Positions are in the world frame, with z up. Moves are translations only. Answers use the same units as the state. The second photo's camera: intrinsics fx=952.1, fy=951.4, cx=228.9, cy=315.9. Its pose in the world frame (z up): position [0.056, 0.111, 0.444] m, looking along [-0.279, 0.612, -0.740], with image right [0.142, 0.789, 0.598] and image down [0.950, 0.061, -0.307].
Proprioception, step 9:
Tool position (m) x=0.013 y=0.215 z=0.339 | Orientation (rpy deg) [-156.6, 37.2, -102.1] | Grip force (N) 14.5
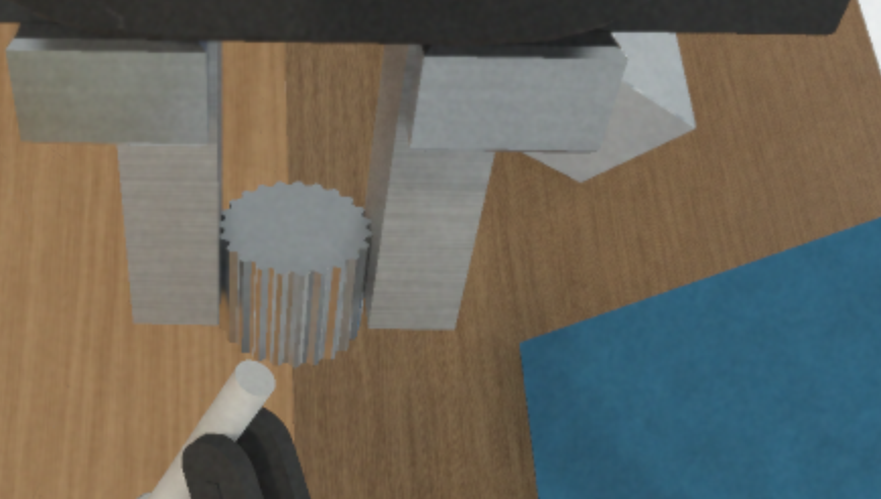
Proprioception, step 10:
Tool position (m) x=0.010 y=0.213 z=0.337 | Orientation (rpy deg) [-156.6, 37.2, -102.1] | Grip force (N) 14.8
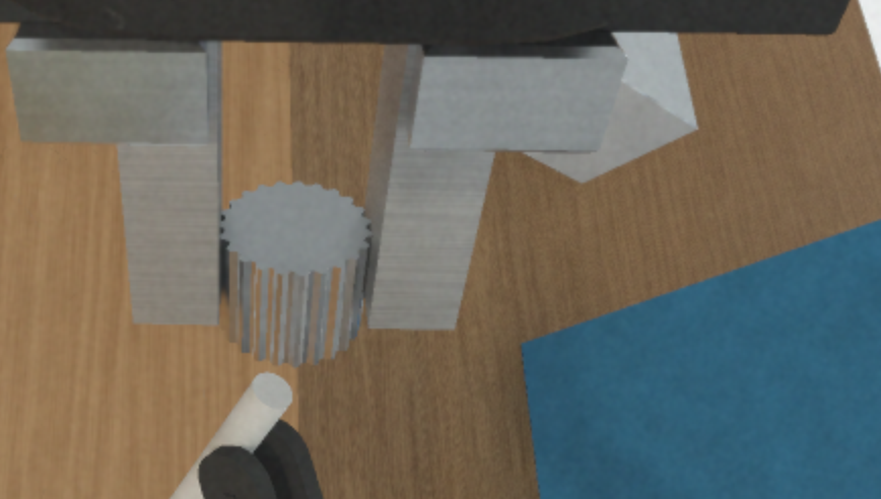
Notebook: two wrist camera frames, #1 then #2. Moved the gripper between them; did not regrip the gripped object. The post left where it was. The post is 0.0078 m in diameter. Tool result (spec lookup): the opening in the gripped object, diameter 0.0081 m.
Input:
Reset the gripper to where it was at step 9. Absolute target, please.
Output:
x=0.013 y=0.215 z=0.339
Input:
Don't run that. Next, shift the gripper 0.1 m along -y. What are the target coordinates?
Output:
x=0.010 y=0.113 z=0.337
